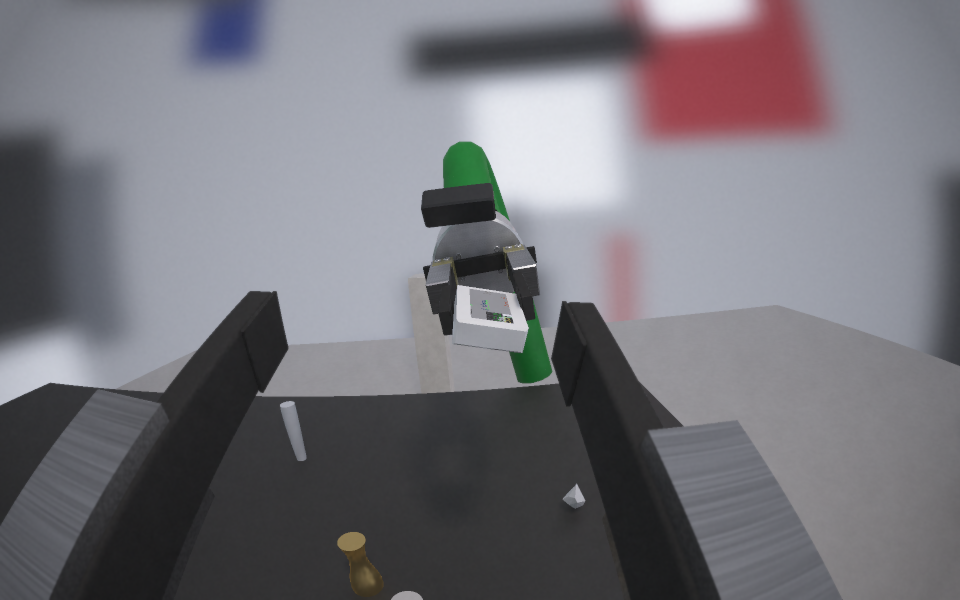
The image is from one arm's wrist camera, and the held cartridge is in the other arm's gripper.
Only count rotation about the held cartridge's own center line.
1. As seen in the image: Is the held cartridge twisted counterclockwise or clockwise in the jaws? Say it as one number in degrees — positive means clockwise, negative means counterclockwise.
20
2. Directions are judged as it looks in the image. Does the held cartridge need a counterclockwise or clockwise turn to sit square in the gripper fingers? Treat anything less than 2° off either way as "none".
Counterclockwise
